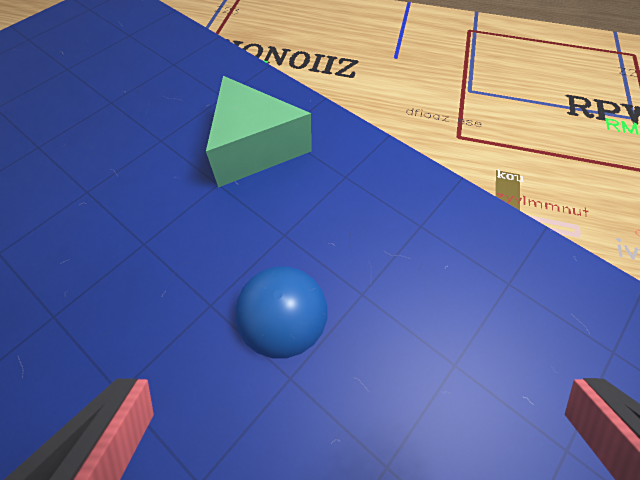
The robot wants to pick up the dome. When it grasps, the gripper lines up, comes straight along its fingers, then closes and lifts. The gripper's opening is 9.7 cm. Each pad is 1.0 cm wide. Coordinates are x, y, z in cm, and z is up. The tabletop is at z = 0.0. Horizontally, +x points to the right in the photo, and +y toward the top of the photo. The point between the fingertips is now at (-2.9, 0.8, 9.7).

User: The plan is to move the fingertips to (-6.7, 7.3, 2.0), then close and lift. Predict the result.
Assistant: It slips out of the fingers as they lift.
